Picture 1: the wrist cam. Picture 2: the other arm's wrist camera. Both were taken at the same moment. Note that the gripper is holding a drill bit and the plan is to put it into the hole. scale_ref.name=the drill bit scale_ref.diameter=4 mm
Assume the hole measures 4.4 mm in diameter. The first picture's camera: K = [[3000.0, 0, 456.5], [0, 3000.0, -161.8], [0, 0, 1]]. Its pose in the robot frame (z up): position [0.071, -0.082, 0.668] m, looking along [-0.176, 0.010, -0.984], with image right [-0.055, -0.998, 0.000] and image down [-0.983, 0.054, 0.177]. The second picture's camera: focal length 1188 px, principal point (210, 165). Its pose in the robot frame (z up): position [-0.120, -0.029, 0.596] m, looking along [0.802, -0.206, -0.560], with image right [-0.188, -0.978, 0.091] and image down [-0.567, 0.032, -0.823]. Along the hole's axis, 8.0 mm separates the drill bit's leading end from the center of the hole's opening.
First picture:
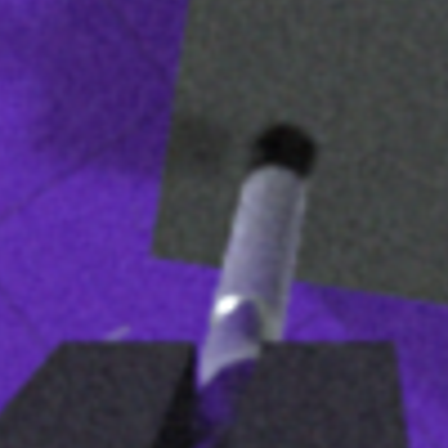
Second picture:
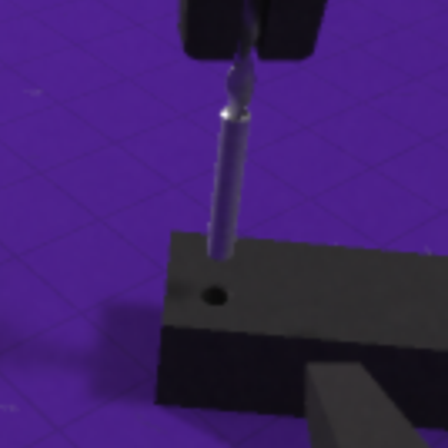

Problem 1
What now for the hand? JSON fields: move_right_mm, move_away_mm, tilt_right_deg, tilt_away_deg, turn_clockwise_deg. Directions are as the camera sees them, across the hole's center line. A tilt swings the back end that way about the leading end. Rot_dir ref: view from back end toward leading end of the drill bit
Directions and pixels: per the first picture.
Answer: {"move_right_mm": 0.1, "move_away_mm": -0.1, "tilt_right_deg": 0, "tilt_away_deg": 0, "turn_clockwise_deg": 0}
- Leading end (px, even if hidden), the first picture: (274, 195)
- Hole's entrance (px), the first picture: (283, 159)
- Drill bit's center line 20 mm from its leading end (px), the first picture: (252, 299)
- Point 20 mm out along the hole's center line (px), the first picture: (263, 254)
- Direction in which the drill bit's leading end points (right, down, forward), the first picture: [0.00, -0.18, 0.98]
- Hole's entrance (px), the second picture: (215, 294)
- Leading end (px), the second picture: (219, 254)
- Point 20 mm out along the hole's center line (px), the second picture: (228, 189)
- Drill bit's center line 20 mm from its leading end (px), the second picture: (232, 144)
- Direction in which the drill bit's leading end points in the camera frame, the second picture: [-0.09, 0.82, 0.56]
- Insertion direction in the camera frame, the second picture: [-0.09, 0.82, 0.56]
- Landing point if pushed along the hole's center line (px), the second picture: (214, 294)
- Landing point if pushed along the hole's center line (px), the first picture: (281, 160)
